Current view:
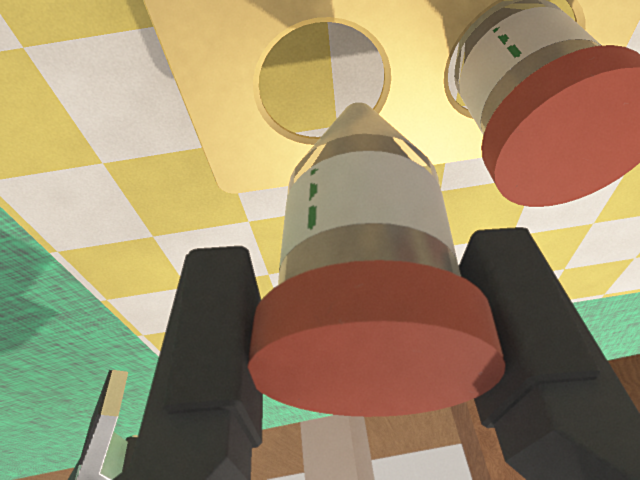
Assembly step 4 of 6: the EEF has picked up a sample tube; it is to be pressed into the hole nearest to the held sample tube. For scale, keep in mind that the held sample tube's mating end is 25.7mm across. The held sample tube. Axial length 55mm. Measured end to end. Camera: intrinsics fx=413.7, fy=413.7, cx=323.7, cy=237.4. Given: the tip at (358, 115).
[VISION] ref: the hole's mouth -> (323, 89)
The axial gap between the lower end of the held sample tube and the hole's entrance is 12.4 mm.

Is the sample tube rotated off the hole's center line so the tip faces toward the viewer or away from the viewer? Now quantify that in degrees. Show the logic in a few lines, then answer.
If it were straight, the sample tube would be seen about 36° from end-on
It's seen about 35° from end-on
Its rear end leans 36 - 35 = 1° toward the viewer, so its tip points away from the viewer
Answer: 1 deg away

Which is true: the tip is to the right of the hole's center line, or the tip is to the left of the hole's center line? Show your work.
Tip at (358, 115), hole at (323, 89)
Gap along the axis ≈ 12.4 mm
Pushed straight in, it lands at (348, 83)
Its miss has a component of 26.4 px to the right
Scale that way ≈ 4.44 px/mm
Offset = 26.4 / 4.44 = 5.9 mm
Answer: right

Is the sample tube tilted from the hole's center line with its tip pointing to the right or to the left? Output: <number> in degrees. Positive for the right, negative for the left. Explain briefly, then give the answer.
Tip at (358, 115)
50 mm back along its center line: (370, 340)
If it were straight, that would be at (422, 338)
The difference has a component of 50.6 px to the left
At about 7.62 px/mm, that's 50.6 / 7.62 = 6.6 mm
Its rear end leans asin(6.6 / 50) = 8° that way, so its tip points to the right
Answer: 8

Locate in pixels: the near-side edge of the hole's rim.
(305, 27)

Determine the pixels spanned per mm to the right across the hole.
4.4

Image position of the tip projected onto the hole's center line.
(329, 121)
